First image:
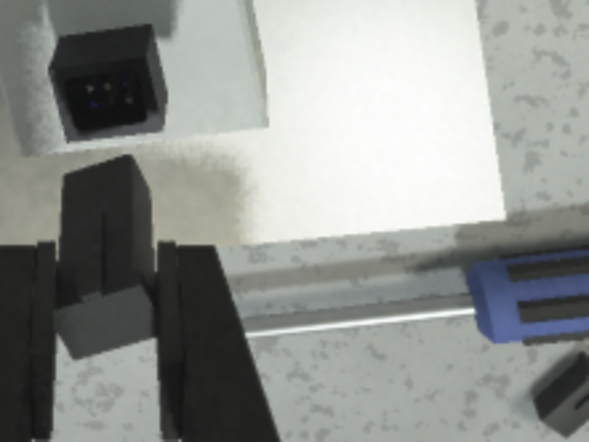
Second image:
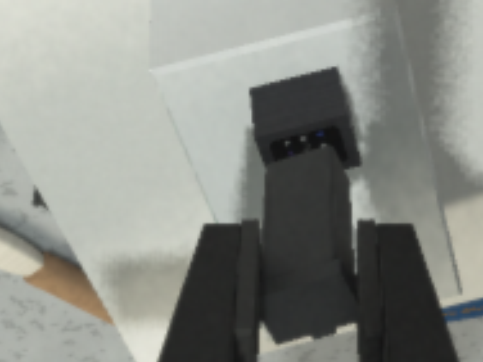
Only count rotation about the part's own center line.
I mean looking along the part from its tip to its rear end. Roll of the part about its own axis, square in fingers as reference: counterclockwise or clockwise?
Clockwise

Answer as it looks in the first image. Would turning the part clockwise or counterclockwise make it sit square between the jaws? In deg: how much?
22° clockwise

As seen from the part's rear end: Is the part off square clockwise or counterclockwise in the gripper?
Counterclockwise
